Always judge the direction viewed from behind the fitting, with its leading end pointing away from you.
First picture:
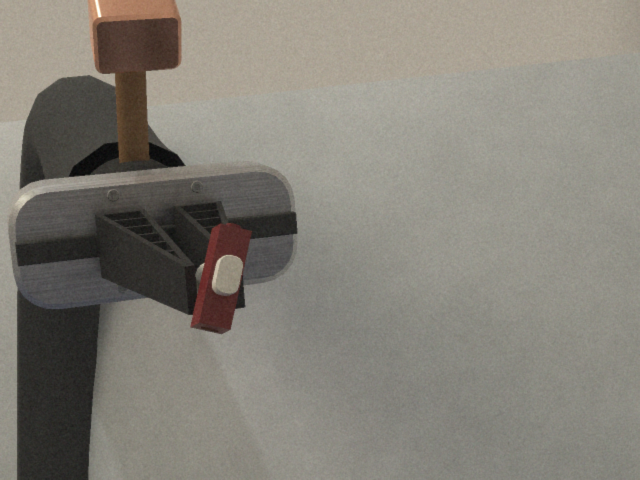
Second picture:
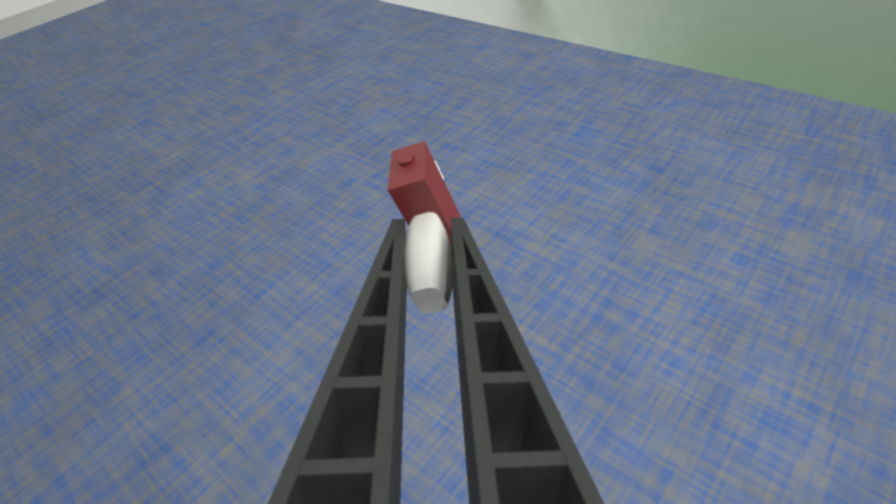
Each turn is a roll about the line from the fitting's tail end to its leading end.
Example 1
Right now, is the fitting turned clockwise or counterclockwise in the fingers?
Counterclockwise

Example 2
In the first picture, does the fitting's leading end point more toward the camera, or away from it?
Toward
